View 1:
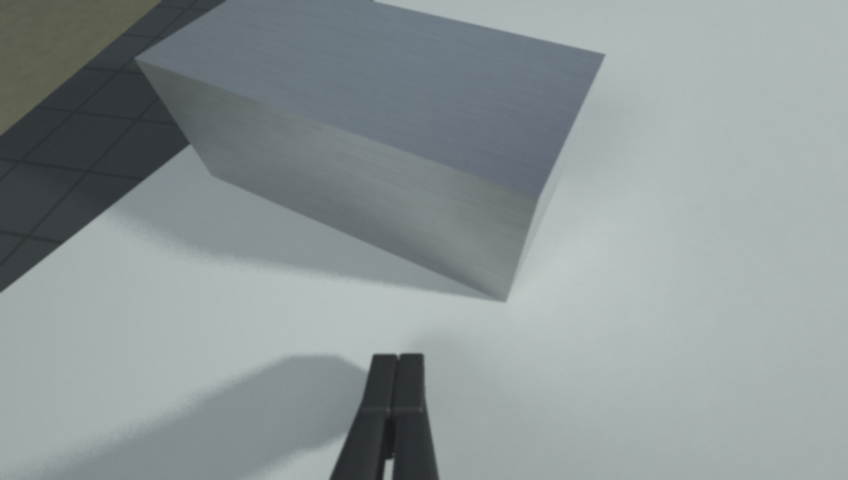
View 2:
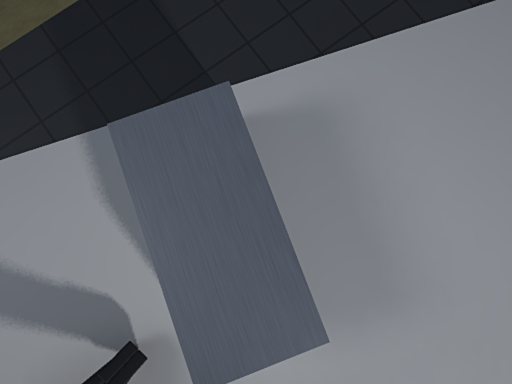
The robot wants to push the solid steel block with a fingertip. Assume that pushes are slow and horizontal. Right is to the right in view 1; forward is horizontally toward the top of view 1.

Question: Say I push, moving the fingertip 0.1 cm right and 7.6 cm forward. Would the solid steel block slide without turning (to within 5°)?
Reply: No.
